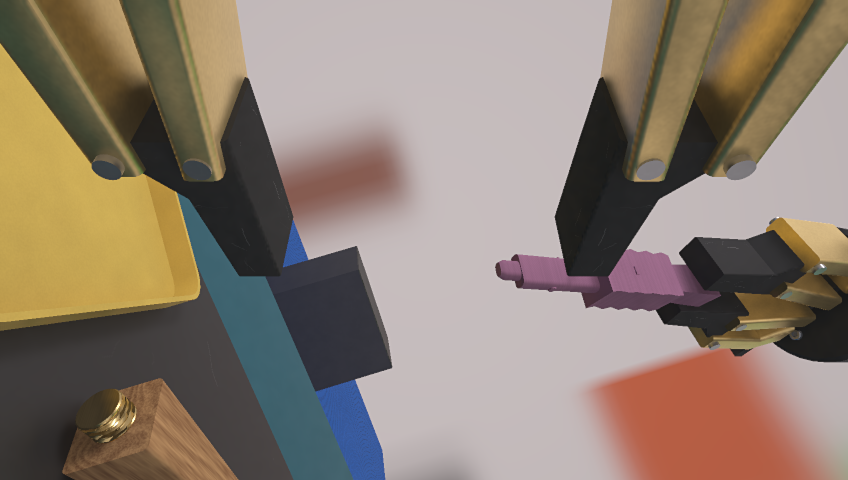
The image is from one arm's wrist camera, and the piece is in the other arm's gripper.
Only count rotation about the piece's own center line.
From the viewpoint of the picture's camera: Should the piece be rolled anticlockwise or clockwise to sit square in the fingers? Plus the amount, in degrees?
12° anticlockwise
